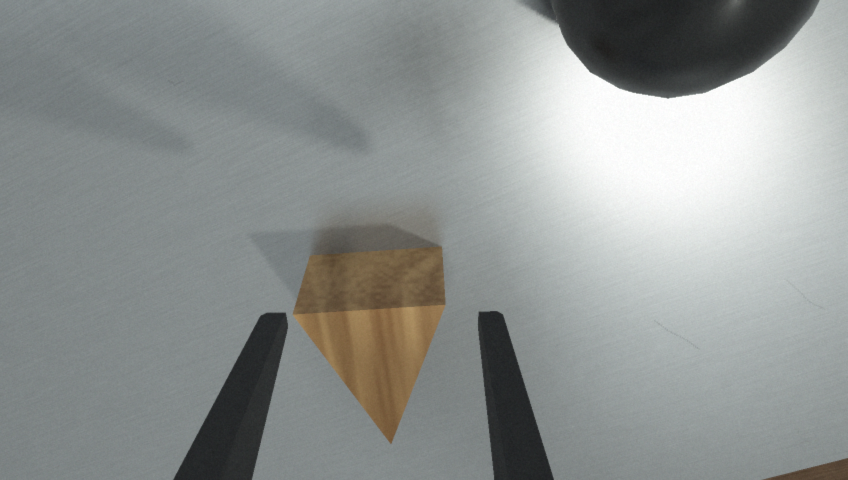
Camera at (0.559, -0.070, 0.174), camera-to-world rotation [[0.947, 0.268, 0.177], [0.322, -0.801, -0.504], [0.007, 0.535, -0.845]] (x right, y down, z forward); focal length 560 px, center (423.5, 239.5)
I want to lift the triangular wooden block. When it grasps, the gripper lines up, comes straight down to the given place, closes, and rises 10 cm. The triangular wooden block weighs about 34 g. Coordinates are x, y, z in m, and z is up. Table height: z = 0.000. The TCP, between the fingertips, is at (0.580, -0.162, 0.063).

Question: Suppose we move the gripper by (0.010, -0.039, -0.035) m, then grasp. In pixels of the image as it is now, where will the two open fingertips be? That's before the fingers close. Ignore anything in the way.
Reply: (312, 343) and (453, 342)

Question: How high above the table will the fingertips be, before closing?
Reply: 0.029 m

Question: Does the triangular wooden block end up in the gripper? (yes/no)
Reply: yes

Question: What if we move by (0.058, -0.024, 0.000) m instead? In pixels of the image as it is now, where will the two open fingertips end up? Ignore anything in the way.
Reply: (466, 425) and (631, 424)

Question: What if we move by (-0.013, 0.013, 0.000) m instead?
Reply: (246, 267) and (449, 266)

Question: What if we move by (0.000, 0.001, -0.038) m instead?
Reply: (311, 238) and (468, 237)
